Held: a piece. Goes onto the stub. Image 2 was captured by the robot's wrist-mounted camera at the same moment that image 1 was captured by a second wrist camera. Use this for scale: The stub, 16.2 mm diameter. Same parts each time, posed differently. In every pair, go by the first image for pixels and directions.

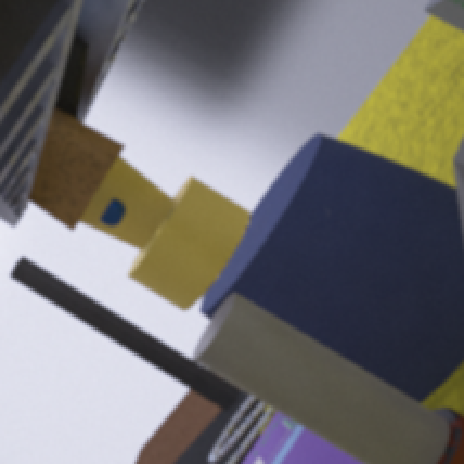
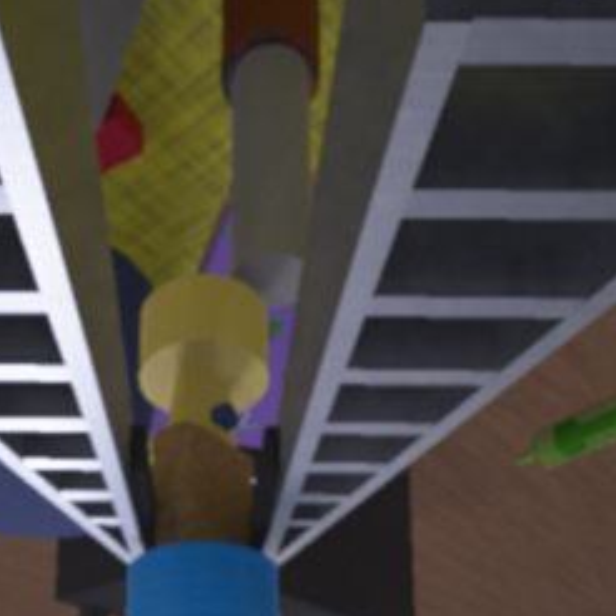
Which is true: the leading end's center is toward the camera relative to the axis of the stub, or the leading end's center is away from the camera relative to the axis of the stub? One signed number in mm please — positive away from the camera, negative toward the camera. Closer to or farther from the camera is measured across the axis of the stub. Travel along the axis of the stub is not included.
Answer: +7.2
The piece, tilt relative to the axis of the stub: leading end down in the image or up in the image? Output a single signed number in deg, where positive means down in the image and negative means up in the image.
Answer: +1
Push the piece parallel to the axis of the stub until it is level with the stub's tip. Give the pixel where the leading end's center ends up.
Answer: (239, 276)

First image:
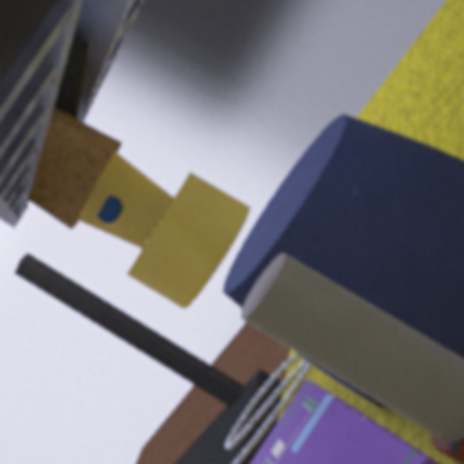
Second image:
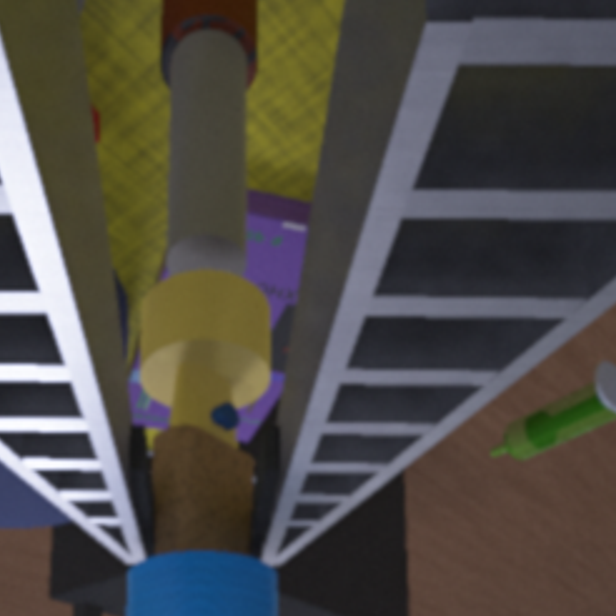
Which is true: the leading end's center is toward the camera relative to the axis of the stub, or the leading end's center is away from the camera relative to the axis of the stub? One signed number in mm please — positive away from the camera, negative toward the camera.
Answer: 0.0
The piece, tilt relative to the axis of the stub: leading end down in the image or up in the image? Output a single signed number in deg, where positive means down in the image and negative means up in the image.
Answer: 0
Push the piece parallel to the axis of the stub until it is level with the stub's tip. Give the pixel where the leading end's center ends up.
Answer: (262, 286)

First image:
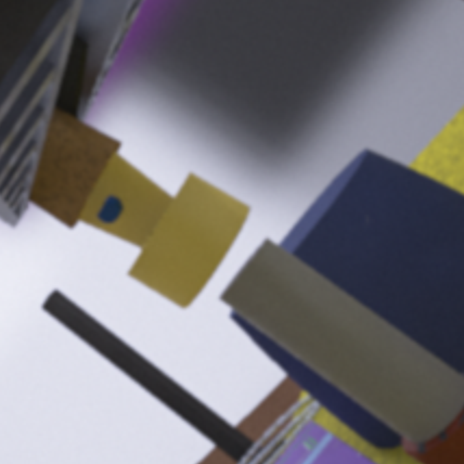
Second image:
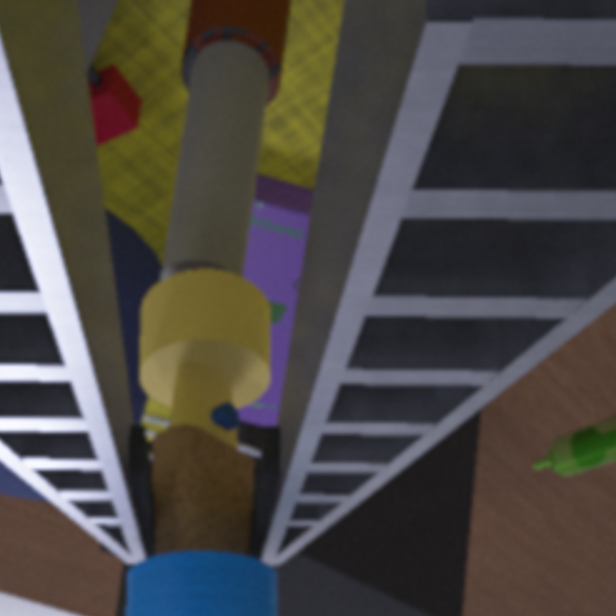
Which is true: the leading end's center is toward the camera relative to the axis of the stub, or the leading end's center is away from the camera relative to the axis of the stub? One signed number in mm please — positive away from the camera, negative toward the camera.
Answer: -0.5
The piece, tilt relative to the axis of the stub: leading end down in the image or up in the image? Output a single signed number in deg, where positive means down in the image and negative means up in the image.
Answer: -5
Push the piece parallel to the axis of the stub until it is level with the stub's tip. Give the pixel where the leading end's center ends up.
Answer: (237, 274)

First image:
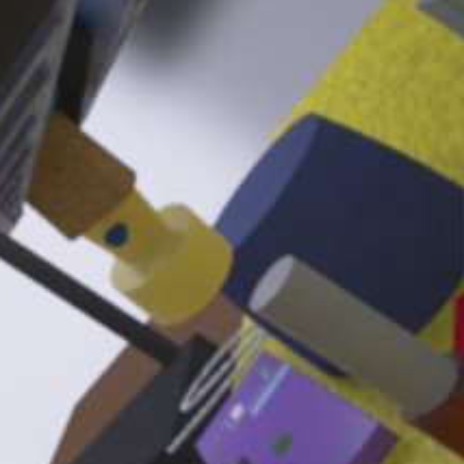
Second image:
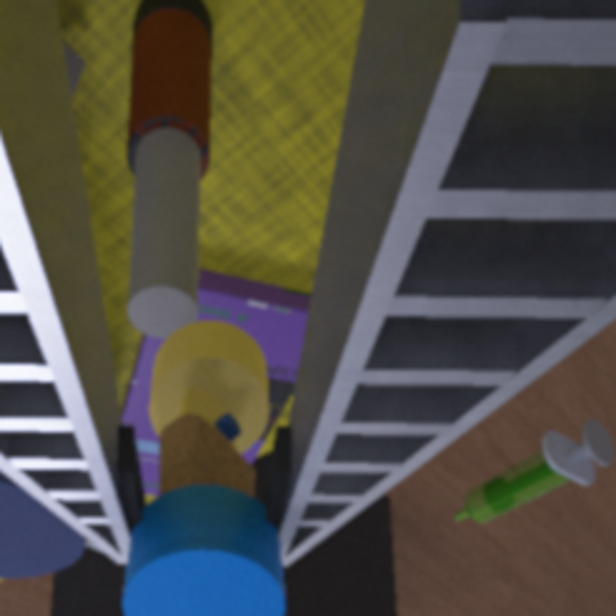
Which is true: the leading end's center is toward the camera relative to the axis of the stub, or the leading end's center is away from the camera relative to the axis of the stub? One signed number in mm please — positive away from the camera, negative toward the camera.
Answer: -4.6
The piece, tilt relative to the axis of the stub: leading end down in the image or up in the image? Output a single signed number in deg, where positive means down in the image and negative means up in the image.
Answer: +6
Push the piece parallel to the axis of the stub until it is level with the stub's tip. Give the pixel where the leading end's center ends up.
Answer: (250, 320)

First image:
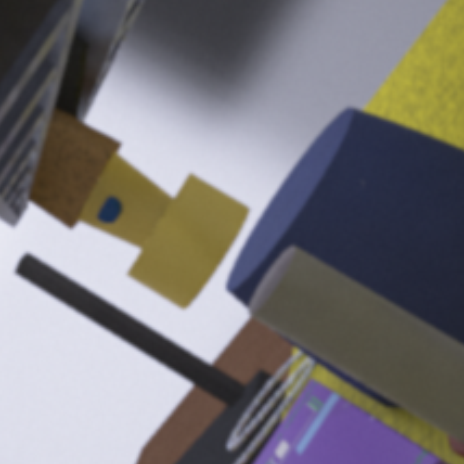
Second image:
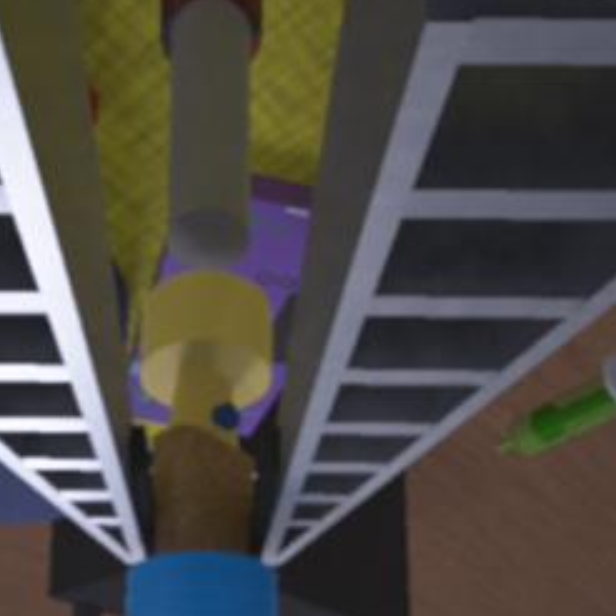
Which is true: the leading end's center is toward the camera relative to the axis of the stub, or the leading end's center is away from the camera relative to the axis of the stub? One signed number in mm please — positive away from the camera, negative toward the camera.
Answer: +6.4
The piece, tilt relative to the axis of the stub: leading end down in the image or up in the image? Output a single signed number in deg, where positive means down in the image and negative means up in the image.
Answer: 0
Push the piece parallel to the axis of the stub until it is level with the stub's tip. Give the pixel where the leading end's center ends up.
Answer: (260, 286)
